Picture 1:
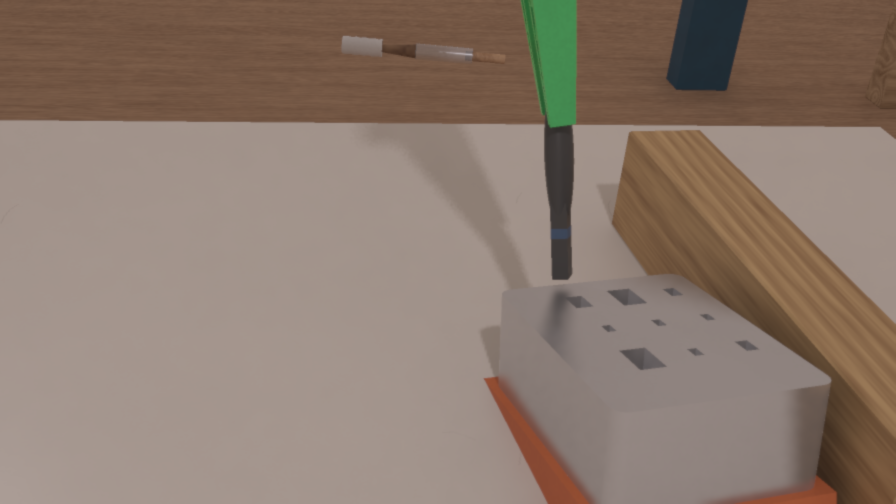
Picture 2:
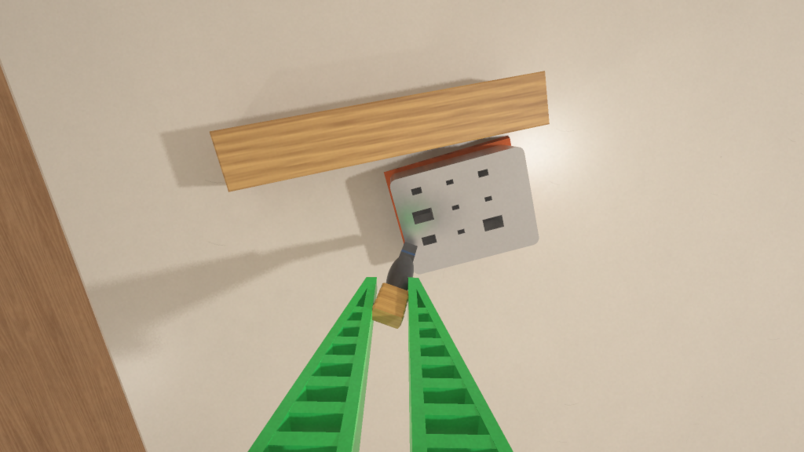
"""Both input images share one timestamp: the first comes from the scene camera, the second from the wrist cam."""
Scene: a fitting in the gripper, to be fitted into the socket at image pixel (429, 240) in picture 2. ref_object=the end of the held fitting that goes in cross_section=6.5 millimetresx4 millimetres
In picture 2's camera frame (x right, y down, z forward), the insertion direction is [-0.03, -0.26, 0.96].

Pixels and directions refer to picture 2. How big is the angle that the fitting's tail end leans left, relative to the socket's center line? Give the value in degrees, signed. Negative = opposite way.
11
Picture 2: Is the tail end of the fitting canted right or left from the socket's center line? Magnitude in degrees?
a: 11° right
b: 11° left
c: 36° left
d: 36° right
b
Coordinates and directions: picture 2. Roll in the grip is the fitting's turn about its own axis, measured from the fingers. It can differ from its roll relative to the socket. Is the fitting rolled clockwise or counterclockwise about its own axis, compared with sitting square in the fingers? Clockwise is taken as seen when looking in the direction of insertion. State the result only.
Clockwise
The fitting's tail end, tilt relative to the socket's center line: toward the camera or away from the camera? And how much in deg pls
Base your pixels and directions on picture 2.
Away, 1°
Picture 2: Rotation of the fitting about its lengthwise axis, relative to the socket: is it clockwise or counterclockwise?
Clockwise
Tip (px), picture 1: (562, 277)
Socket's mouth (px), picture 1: (579, 301)
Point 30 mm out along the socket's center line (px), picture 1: (587, 177)
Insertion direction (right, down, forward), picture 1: [-0.02, 0.94, 0.33]
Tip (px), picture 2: (410, 247)
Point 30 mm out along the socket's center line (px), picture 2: (437, 262)
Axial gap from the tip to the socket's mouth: 2.6 mm
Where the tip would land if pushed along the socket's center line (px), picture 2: (409, 245)
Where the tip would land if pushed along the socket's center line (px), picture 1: (561, 287)
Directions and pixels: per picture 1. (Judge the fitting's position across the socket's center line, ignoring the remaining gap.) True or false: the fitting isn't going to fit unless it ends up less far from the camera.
True
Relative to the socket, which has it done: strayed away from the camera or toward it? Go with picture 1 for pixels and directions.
away
